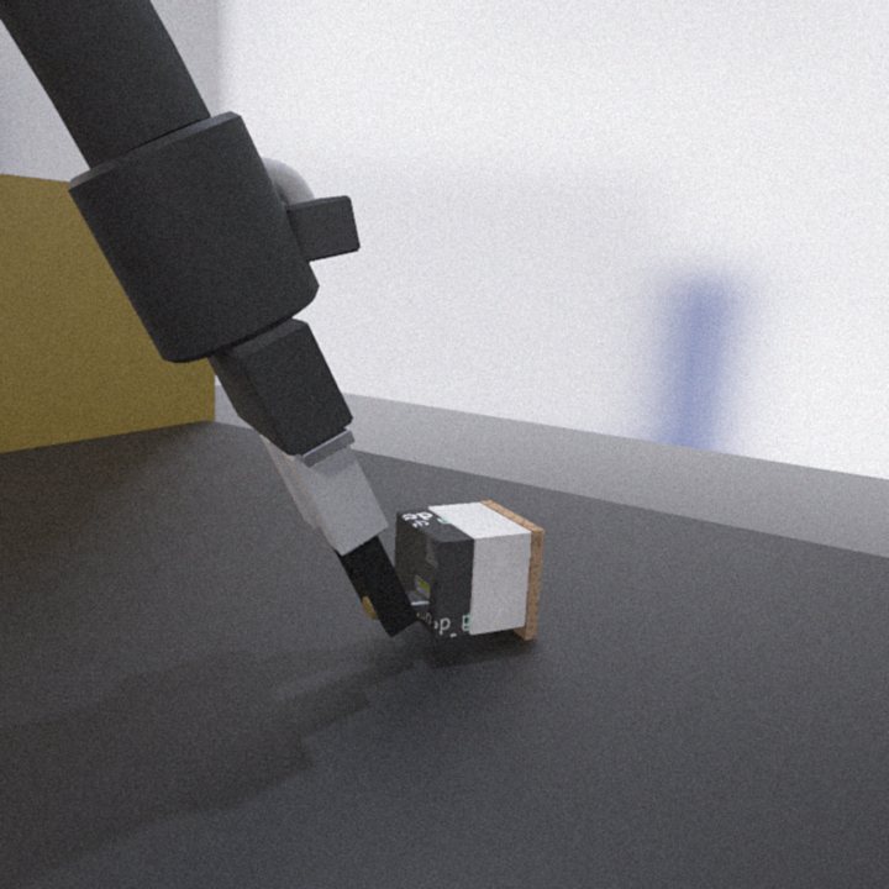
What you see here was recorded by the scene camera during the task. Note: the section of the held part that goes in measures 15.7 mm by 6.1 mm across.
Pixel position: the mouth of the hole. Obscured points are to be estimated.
(422, 587)
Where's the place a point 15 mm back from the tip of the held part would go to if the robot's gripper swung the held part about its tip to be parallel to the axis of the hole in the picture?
(395, 605)
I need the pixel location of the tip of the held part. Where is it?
(423, 601)
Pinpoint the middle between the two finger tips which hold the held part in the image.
(392, 616)
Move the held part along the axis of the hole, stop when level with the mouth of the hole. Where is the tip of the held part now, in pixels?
(426, 600)
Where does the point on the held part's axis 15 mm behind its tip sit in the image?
(394, 604)
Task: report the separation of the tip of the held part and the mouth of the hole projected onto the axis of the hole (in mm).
1.6
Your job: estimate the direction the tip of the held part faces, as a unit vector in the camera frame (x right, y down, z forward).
[0.92, -0.04, 0.39]
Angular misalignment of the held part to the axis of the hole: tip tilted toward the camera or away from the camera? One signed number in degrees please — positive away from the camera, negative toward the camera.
-2.9
